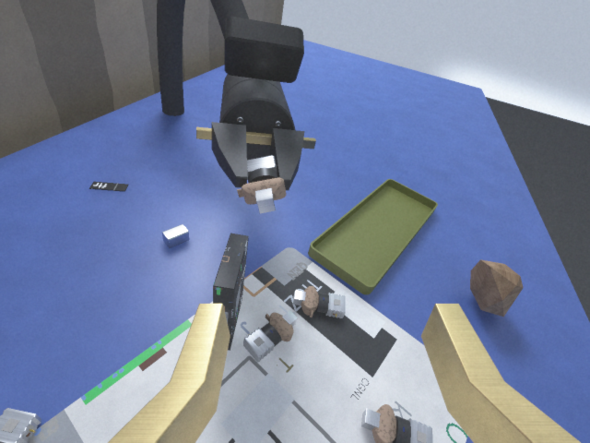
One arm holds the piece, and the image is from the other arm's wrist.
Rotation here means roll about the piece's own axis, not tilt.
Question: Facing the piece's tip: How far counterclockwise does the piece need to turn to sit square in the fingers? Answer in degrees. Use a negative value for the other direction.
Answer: -17
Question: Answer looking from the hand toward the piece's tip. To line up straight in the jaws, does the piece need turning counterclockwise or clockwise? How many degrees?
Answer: counterclockwise, 17 deg
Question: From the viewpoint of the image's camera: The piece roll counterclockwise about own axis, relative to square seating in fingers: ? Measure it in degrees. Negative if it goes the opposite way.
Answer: 17
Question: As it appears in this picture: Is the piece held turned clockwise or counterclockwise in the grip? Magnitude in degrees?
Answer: counterclockwise, 17 deg
